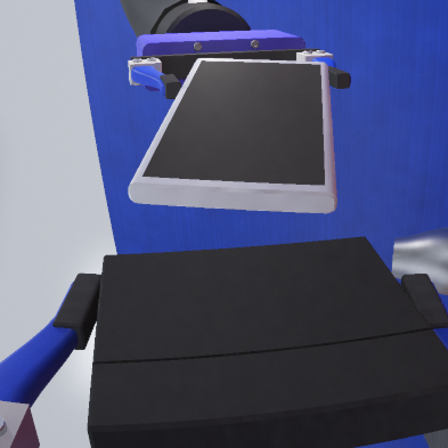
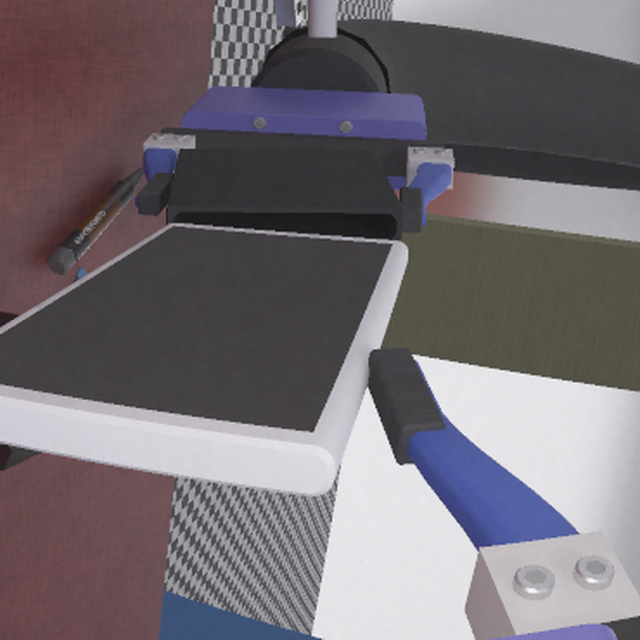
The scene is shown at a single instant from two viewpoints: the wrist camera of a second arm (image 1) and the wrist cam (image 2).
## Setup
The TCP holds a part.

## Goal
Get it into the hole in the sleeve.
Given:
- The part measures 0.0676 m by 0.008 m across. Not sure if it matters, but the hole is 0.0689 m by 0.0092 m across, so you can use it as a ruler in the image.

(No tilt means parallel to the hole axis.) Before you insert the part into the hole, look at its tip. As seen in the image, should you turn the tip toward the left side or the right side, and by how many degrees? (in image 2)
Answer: The left side, 13 degrees

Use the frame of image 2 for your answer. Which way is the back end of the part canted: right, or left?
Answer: It's canted left.

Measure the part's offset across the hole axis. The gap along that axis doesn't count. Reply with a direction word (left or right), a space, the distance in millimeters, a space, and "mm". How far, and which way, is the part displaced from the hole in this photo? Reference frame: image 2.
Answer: left 1.1 mm

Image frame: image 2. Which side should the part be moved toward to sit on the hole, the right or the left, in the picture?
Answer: right

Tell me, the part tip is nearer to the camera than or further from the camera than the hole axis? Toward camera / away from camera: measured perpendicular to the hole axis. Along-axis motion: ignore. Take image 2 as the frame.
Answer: nearer

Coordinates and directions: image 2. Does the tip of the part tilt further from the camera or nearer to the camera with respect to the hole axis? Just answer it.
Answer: further

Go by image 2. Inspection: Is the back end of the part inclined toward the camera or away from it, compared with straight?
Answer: The back end is inclined 10° toward the camera.

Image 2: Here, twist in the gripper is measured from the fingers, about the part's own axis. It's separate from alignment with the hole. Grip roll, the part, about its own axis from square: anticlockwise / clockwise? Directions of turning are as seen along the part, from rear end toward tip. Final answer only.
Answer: clockwise

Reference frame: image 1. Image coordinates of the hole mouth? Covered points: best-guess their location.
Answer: (238, 267)

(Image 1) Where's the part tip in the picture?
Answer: (230, 200)

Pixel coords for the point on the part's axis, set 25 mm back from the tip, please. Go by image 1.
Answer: (238, 163)

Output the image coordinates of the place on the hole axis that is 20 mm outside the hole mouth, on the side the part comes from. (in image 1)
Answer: (228, 235)

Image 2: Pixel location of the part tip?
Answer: (283, 245)

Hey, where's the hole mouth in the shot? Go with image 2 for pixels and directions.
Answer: (285, 227)

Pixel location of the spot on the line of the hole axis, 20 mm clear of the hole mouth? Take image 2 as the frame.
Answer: (288, 251)

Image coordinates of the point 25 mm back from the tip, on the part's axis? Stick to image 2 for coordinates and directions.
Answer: (263, 268)

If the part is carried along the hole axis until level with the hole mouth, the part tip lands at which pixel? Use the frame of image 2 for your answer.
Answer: (279, 207)

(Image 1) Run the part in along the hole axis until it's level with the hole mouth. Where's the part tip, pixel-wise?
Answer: (245, 246)
